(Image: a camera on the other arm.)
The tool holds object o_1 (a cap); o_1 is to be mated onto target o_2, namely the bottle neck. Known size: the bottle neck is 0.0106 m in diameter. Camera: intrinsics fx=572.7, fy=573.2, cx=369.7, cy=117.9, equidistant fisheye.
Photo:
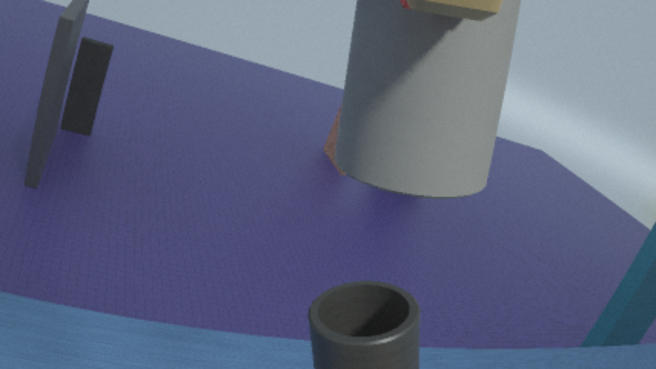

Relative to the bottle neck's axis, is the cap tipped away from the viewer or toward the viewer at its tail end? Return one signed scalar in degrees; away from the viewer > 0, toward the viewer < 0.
+4
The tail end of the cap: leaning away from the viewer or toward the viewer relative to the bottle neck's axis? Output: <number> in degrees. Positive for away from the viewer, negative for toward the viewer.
+4
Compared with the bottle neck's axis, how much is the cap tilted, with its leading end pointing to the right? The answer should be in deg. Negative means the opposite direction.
-10
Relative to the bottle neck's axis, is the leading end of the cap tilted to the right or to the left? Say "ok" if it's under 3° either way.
left
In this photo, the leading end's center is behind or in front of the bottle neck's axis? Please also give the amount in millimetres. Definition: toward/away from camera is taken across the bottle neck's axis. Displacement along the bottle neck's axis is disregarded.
4.1 mm behind
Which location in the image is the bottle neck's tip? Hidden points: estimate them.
(363, 309)
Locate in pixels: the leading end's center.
(410, 171)
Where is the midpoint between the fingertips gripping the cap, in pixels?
(420, 8)
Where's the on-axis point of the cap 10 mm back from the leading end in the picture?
(428, 63)
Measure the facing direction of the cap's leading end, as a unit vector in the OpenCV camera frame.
[-0.15, 0.97, 0.22]
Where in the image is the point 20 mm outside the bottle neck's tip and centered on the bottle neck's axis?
(354, 102)
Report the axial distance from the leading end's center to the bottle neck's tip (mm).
12.3
